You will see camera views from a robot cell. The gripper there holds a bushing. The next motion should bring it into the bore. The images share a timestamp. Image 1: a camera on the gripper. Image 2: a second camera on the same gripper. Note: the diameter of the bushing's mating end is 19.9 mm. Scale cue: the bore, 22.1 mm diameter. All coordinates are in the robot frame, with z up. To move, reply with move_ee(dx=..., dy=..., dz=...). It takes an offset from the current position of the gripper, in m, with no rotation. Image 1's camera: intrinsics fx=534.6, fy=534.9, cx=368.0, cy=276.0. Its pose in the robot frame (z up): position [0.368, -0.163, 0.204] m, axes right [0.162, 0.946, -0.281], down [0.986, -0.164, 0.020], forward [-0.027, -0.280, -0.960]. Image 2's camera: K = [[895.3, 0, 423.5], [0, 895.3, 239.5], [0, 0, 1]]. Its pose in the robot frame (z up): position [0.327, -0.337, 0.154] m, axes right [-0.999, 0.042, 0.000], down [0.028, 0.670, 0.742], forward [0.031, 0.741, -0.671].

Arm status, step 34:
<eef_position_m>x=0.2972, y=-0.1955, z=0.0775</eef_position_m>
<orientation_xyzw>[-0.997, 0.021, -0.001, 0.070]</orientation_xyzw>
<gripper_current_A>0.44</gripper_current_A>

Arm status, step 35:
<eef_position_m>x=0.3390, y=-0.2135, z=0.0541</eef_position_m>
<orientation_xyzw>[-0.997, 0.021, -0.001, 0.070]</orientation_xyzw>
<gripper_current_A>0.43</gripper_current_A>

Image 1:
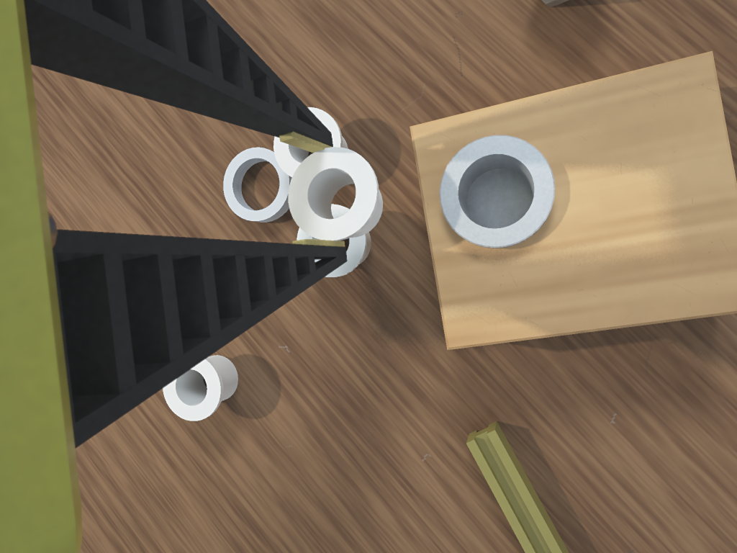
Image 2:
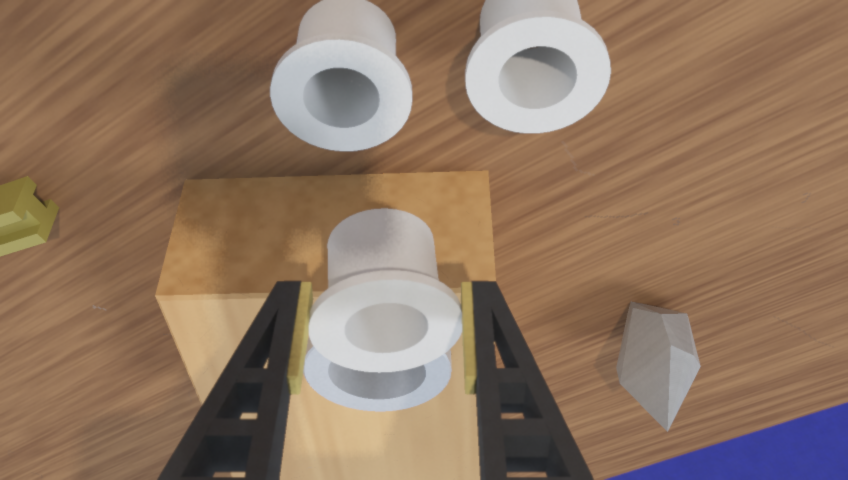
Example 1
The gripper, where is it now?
x=0.3390, y=-0.2135, z=0.0541

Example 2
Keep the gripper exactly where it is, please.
move_ee(dx=0.0000, dy=0.0000, dz=0.0000)
